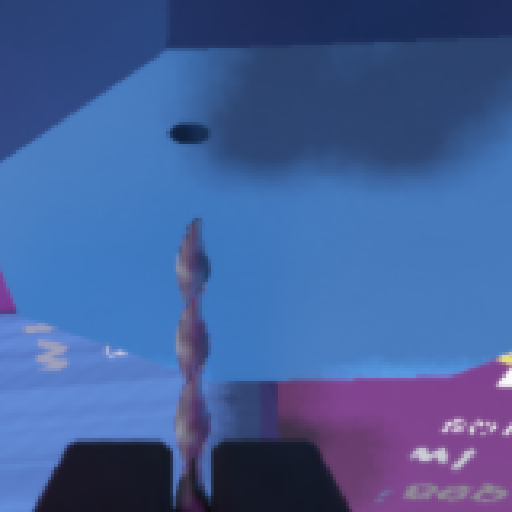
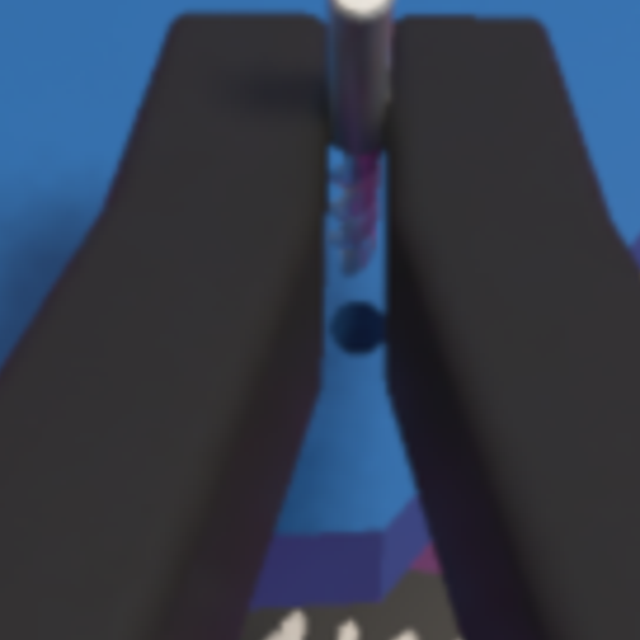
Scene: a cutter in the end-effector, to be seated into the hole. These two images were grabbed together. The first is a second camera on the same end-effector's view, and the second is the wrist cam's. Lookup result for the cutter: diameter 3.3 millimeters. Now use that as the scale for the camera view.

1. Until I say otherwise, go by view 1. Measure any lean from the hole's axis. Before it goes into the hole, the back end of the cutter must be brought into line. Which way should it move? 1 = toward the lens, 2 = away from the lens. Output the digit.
2
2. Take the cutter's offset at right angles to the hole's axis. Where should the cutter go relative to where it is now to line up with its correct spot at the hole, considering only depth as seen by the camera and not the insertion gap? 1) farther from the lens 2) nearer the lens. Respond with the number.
2
